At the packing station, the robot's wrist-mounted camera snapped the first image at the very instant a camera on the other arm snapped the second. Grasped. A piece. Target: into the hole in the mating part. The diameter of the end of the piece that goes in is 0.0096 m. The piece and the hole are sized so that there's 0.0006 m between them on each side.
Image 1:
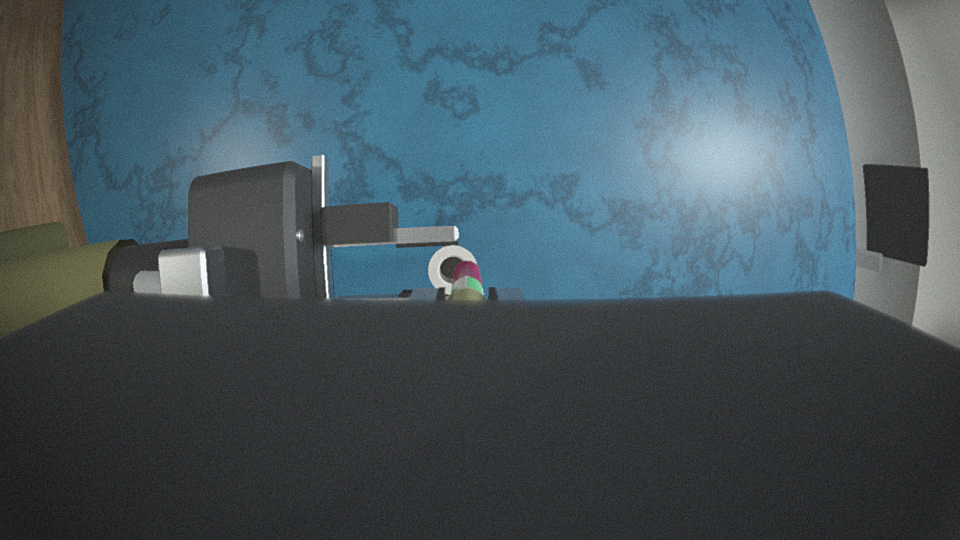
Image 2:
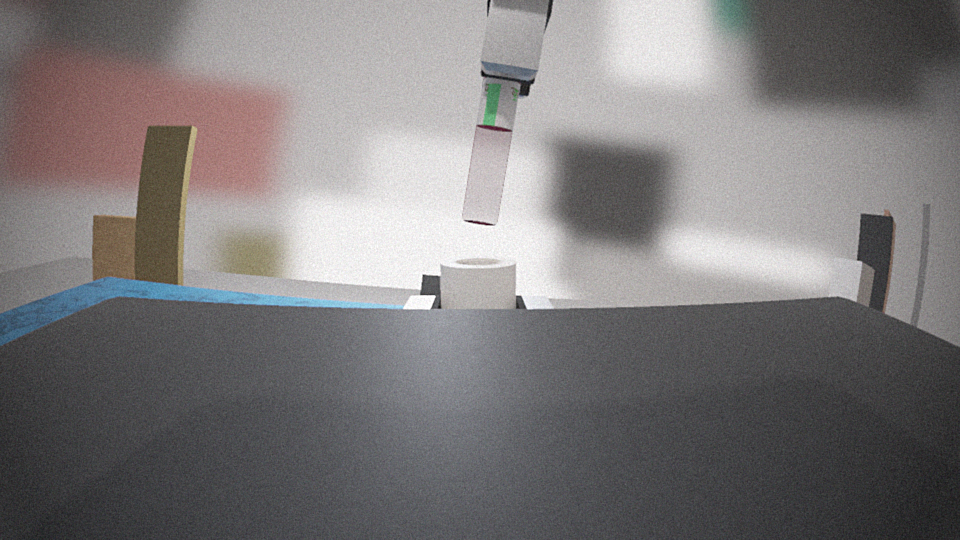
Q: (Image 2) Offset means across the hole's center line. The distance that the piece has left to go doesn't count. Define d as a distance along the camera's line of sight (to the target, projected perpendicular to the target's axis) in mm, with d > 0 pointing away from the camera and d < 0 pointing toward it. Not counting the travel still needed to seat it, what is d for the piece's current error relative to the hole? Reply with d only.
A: 5
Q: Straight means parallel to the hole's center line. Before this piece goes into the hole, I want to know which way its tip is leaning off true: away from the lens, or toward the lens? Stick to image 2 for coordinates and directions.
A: Away from the lens
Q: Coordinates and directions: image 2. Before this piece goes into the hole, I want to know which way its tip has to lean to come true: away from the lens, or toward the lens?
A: Toward the lens
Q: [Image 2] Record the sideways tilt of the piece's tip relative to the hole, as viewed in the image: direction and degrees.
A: Left, 9°
